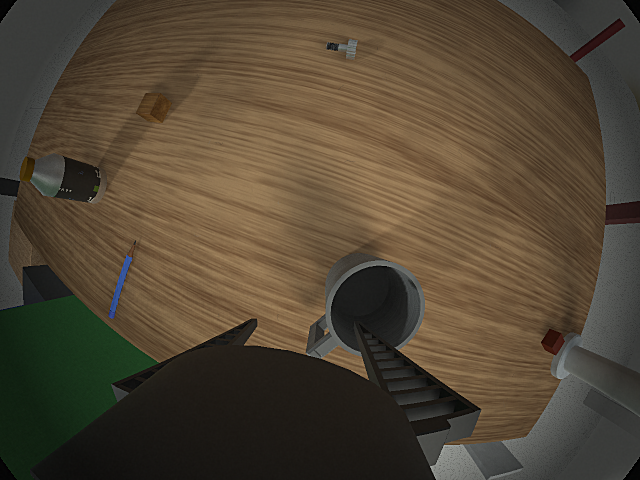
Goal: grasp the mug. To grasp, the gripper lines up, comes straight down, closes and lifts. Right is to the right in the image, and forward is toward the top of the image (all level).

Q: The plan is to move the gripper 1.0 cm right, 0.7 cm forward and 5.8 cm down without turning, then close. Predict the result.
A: It's held firmly, and lifts cleanly.

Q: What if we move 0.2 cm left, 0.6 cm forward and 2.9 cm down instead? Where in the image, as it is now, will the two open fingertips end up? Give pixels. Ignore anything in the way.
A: (264, 302) and (346, 304)

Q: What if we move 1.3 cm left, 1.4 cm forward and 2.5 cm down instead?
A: (248, 293) and (332, 296)
